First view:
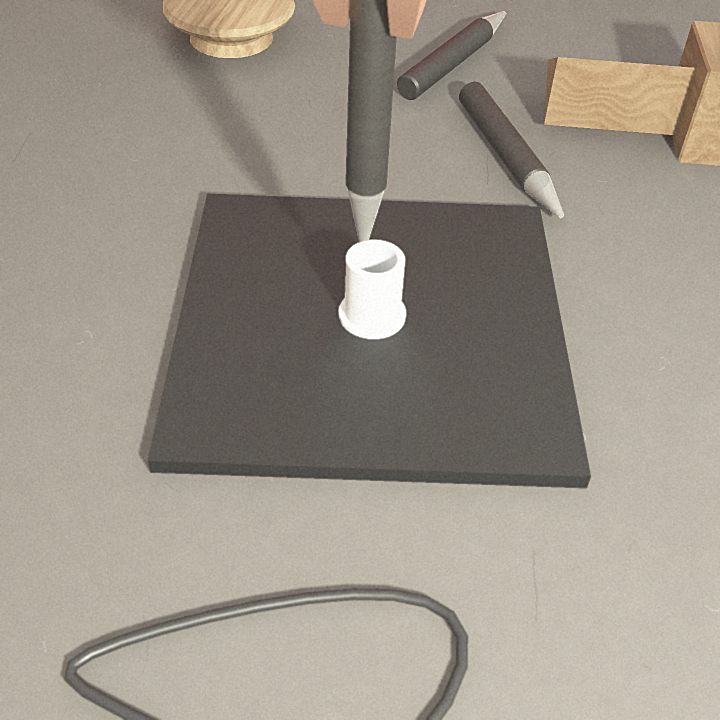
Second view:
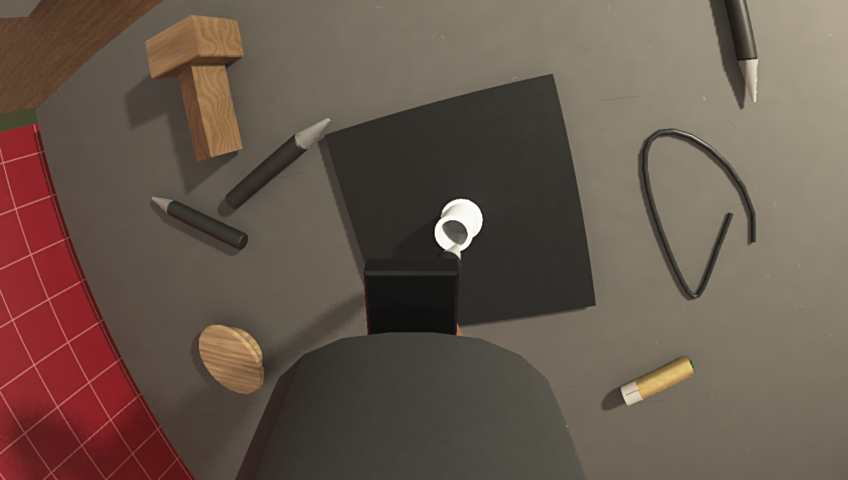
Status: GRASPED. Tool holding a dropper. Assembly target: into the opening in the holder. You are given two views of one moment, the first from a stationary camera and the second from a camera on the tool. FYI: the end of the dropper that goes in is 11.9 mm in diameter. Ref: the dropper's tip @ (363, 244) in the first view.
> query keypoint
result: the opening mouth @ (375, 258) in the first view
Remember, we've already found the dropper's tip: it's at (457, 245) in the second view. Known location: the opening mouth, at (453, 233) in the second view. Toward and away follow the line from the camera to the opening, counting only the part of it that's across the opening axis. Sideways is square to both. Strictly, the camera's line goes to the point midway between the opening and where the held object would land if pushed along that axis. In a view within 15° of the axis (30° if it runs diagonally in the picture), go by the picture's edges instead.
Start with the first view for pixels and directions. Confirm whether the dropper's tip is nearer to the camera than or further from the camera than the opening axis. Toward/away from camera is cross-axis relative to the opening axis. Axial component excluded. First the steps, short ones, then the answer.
The first view: tip at (363, 244), opening at (375, 258)
The second view: tip at (457, 245), opening at (453, 233)
Let g be the gap along the axis, d the offset away from the first view's camera, and s the offset to the right in the first view
s ≈ -4.3 mm
In the first view it looks 4.3 mm out along the axis: 0.76 g + 0.64 d + 0.01 s = 4.3
In the second view it looks 4.7 mm across the axis (right is positive): -0.75 d - 0.66 s = 4.7
Solving: g = 7.8 mm, d = -2.5 mm
=> nearer

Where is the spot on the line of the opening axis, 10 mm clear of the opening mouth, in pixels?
(377, 235)

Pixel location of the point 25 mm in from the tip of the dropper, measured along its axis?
(366, 181)

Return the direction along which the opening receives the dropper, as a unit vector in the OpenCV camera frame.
[-0.03, 0.69, 0.72]

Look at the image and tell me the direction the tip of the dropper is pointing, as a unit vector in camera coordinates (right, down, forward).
[-0.03, 0.69, 0.72]

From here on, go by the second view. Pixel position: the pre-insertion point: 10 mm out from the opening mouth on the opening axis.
(449, 240)

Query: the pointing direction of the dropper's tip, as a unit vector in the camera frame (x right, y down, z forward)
[0.24, -0.33, 0.91]

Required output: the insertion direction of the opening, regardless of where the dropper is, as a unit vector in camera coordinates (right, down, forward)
[0.24, -0.33, 0.91]

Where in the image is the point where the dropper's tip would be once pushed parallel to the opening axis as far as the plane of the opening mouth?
(459, 240)

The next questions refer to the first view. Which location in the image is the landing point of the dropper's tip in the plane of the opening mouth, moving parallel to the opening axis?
(362, 262)

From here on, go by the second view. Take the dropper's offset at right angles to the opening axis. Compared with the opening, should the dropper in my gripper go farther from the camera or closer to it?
It should go closer to the camera.
